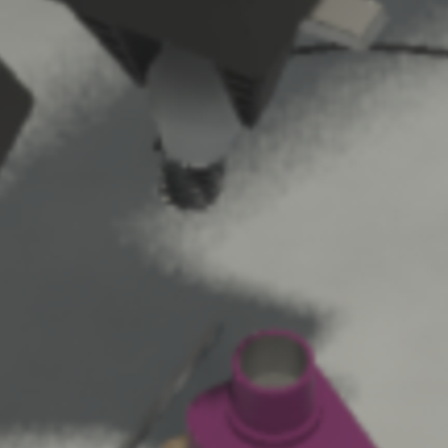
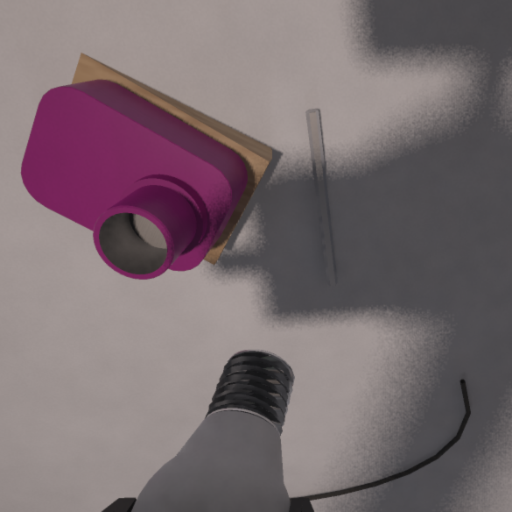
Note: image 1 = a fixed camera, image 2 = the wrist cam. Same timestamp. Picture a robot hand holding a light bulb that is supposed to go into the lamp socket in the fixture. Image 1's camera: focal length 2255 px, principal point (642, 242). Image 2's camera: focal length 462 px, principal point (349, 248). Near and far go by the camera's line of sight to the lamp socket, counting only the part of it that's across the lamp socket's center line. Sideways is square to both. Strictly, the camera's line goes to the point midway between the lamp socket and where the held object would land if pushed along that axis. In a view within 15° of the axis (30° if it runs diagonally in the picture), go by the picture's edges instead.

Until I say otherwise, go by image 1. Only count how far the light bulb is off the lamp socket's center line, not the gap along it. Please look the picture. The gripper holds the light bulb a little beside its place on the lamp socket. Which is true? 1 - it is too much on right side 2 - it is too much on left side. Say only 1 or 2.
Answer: 2

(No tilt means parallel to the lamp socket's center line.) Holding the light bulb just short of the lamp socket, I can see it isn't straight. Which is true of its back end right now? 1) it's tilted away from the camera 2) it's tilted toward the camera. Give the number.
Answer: 1

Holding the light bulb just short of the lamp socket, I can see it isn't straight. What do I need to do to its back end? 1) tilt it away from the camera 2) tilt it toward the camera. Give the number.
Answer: 2

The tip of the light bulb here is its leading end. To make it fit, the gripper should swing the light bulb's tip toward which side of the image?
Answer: Right

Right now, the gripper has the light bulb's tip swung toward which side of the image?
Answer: Left

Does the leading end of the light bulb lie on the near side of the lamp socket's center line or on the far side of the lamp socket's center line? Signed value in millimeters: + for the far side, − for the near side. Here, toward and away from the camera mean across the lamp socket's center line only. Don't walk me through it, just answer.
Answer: +38.5

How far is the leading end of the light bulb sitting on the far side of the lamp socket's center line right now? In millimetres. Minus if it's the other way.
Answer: +38.5

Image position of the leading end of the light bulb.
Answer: (189, 193)

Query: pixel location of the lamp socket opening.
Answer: (274, 360)

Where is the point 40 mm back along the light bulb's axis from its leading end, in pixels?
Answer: (203, 74)

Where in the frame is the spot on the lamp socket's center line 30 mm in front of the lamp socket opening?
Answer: (272, 287)

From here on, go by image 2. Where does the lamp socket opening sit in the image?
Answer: (133, 244)

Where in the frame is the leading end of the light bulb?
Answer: (260, 371)

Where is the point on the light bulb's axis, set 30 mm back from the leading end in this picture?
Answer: (221, 499)

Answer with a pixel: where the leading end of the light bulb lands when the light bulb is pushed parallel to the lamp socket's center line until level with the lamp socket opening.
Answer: (278, 314)

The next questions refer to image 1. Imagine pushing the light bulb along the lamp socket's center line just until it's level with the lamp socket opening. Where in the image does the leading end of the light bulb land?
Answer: (192, 254)
